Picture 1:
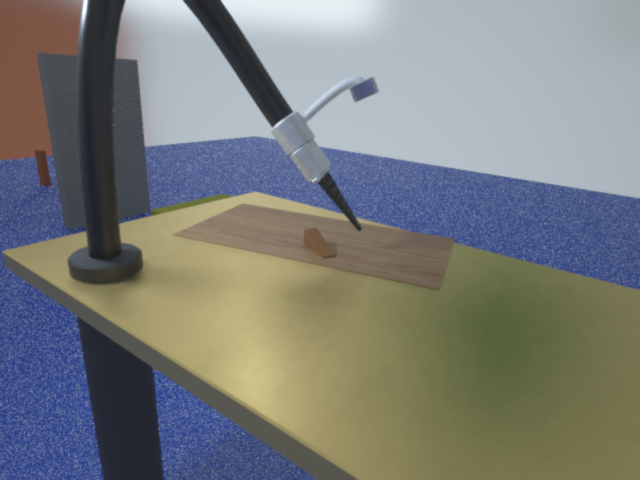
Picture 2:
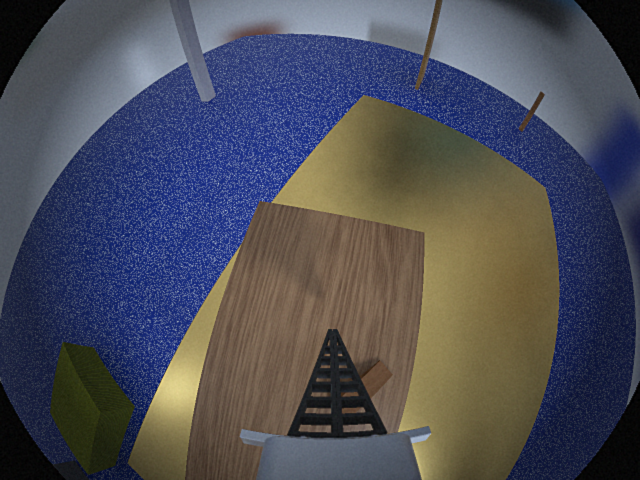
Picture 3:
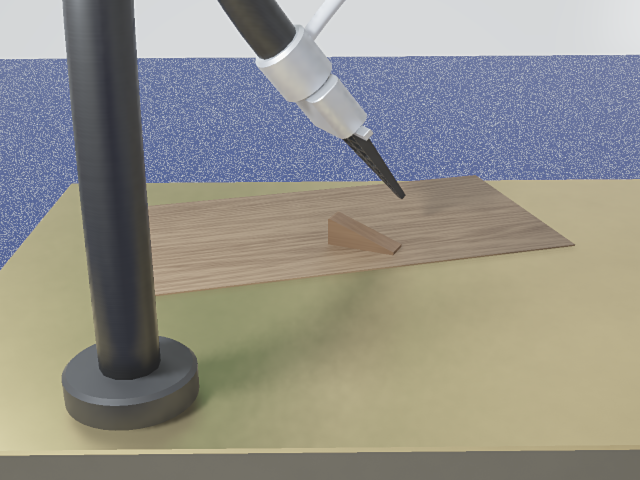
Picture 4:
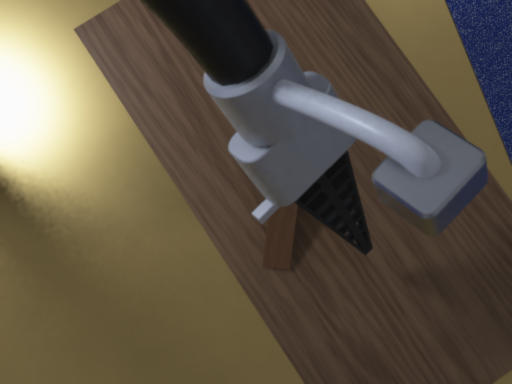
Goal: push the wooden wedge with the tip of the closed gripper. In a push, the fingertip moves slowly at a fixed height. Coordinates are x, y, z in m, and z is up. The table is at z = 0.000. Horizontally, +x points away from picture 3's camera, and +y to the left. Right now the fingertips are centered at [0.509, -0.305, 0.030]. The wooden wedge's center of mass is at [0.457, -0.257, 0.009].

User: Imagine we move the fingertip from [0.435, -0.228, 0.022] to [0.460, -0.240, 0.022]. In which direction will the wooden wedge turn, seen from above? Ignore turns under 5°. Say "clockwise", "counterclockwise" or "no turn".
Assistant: clockwise
